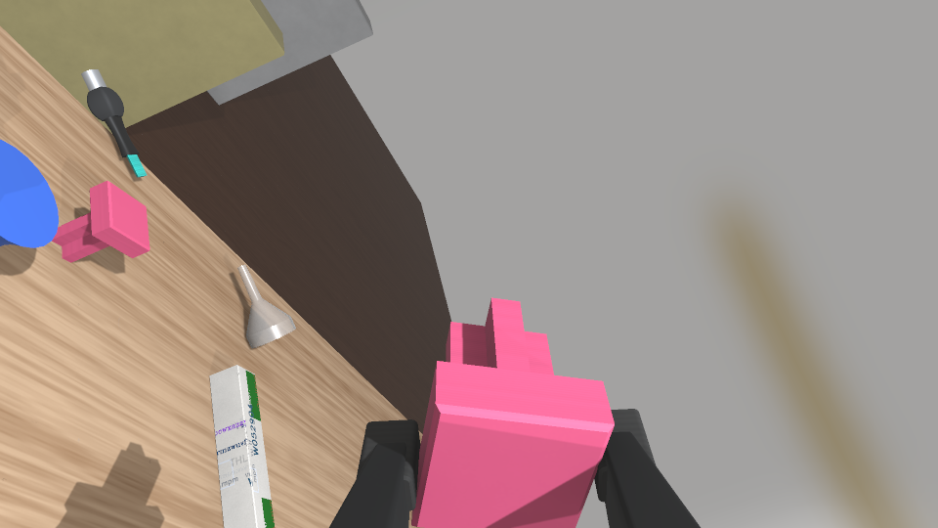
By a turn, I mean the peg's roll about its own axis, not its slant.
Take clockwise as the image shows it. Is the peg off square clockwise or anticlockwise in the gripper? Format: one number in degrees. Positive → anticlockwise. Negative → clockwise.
-14
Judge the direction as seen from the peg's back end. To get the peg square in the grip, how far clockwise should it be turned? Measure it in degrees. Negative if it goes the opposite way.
-14
